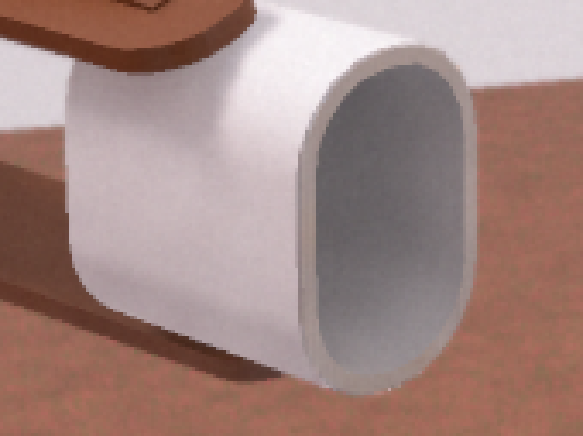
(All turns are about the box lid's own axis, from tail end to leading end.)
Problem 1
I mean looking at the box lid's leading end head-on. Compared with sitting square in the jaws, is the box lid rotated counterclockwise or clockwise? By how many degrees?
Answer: 19 deg clockwise
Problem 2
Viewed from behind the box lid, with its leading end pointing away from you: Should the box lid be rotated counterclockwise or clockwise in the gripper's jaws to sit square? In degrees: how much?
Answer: 19 deg clockwise
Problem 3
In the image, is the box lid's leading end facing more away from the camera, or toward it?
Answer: toward
